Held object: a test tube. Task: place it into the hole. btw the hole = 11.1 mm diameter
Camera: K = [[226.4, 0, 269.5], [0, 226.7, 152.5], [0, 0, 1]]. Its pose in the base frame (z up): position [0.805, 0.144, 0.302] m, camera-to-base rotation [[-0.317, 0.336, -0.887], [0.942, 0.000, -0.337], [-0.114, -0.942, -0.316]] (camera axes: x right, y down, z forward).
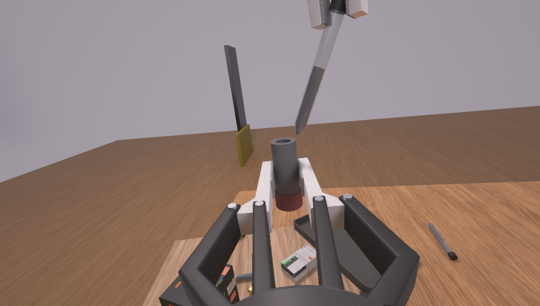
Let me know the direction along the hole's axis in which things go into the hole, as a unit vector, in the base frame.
[0.00, 0.00, -1.00]
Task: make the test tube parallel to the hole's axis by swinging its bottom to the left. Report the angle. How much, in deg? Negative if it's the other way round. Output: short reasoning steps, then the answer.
Bottom at [296, 135]
50 mm back along its center line: [319, 65]
If it were straight, that would be at [291, 63]
The difference has a component of 28.0 px to the right
At about 1.54 px/mm, that's 28.0 / 1.54 = 18.2 mm
Its upper end leans asin(18.2 / 50) = 21° that way, so its bottom points to the left
=> -21
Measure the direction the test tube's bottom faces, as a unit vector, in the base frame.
[0.02, -0.37, -0.93]
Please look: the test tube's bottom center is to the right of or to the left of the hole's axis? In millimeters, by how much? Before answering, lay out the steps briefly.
Bottom at [296, 135], hole at [283, 140]
Gap along the axis ≈ 3.0 mm
Pushed straight in, it lands at [297, 139]
Its miss has a component of 14.3 px to the right
Scale that way ≈ 1.35 px/mm
Offset = 14.3 / 1.35 = 10.6 mm
=> 10.6 mm right
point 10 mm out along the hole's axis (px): [281, 127]
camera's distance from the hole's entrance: 17.0 cm
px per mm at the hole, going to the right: 1.3
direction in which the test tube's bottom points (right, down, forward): [-0.25, 0.88, 0.40]
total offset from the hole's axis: 10.6 mm
